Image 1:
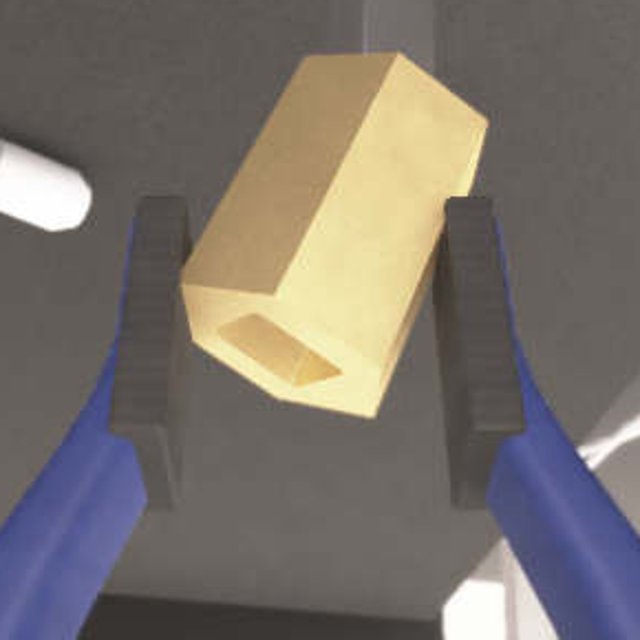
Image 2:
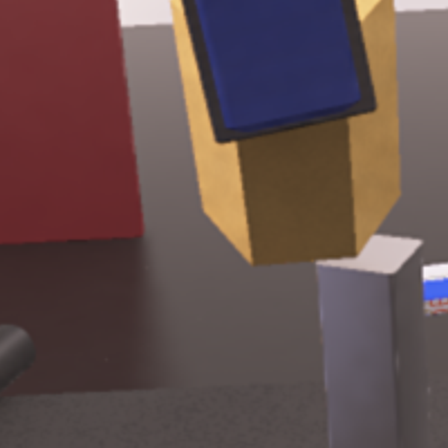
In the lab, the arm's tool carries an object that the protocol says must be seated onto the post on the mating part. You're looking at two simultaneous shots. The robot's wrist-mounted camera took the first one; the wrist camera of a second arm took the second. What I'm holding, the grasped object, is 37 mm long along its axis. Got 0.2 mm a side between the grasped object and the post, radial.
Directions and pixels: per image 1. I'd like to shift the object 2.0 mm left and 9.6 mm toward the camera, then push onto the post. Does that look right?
No. That move goes the wrong way. Tilt the object's back end 20 deg right, pivoting on its leading end. Twist it 4 deg counterclockwise, as seen from its back end. Shift the object 2.0 mm left and 9.6 mm away from the camera. Then slide it straight on.
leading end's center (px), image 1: (391, 118)
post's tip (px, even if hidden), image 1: (377, 111)
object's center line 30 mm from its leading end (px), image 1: (301, 301)
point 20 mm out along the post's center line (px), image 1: (372, 230)
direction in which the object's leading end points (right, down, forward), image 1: [0.41, -0.74, 0.54]
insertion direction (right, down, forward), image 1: [0.07, -0.81, 0.58]
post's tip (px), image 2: (369, 252)
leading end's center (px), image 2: (302, 204)
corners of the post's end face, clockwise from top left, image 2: (313, 263), (348, 231), (423, 240), (393, 273)
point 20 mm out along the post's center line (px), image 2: (362, 126)
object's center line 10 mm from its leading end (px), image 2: (297, 152)
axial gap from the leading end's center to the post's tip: 7.9 mm
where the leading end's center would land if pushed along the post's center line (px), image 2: (305, 252)
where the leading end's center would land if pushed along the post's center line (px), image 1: (392, 72)
